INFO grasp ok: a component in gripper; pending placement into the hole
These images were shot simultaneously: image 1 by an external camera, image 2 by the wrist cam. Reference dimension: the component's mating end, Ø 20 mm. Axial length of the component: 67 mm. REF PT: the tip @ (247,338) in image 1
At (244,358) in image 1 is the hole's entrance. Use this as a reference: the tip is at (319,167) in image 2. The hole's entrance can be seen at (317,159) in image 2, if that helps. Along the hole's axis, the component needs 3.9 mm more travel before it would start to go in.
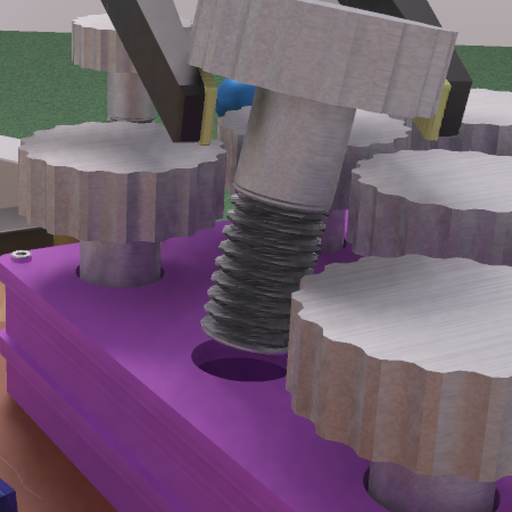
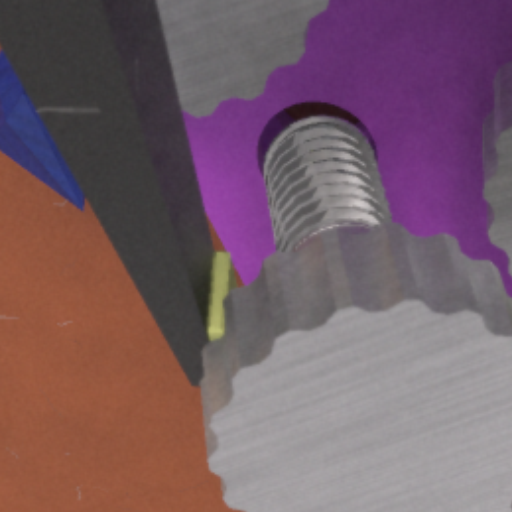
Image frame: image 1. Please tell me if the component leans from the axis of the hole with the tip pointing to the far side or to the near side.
near side
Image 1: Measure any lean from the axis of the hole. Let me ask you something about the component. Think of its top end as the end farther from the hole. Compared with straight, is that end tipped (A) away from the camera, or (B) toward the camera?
A
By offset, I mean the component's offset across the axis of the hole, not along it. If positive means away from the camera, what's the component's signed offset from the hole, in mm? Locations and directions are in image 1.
+1 mm
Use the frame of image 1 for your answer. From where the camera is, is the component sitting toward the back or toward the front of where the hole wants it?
back
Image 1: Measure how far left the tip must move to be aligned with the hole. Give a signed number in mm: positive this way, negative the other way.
0
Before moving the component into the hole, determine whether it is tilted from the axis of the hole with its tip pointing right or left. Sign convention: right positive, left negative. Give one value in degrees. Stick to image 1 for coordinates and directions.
-10
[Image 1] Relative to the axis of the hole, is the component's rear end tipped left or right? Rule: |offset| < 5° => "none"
right
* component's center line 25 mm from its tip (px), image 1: (276,218)
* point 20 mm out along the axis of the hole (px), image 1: (249,264)
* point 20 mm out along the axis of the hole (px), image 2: (309,234)
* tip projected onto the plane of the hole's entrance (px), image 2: (320,153)
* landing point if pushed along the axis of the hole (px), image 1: (246,355)
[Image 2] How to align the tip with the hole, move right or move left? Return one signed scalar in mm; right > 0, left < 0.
0
